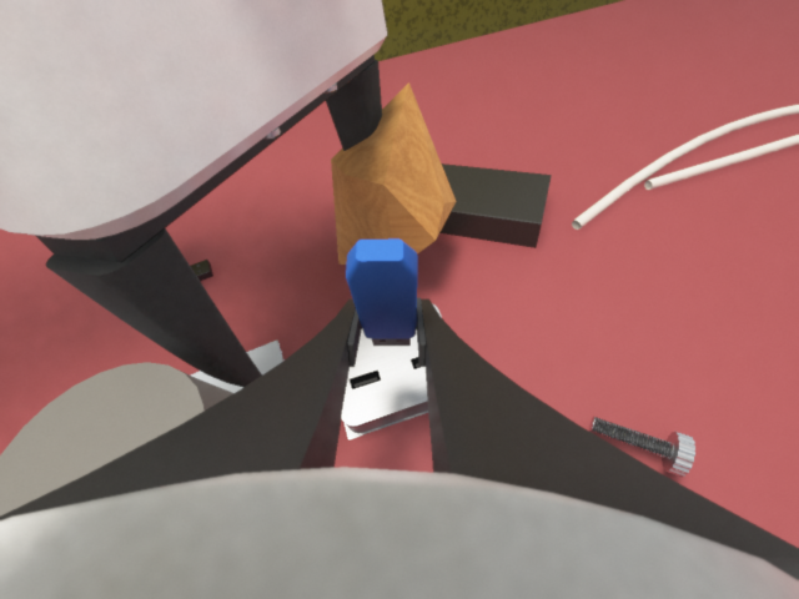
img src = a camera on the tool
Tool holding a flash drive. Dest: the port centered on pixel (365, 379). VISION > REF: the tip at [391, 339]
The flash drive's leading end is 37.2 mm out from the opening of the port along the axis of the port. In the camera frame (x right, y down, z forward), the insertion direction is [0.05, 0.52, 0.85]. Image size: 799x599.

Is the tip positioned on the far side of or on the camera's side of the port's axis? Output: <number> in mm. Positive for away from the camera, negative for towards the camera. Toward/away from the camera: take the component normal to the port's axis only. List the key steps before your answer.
Tip at [391, 339], port at [365, 379]
Gap along the axis ≈ 37.2 mm
Pushed straight in, it lands at [398, 379]
Its miss has a component of 9.4 px towards the camera
Scale that way ≈ 2.35 px/mm
Offset = 9.4 / 2.35 = 4.0 mm
Final answer: -4.0

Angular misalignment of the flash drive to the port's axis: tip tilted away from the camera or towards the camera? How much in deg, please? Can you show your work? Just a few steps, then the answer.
Tip at [391, 339]
50 mm back along its center line: [381, 259]
If it were straight, that would be at [375, 237]
The difference has a component of 21.8 px towards the camera
At about 3.74 px/mm, that's 21.8 / 3.74 = 5.8 mm
Its tail end leans asin(5.8 / 50) = 7° that way, so its tip points away from the camera
Final answer: away, 7°

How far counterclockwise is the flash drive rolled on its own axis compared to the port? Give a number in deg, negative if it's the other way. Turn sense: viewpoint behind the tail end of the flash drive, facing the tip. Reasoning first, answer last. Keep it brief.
Across its tip, its midline runs from [373, 339] to [410, 339]
Matched to the port, that would run from [374, 345] to [409, 334]
So it's rolled about 18° clockwise
Final answer: -18
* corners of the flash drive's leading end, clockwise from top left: [373, 333], [410, 333], [410, 346], [373, 346]
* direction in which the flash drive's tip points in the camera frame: [0.03, 0.42, 0.91]
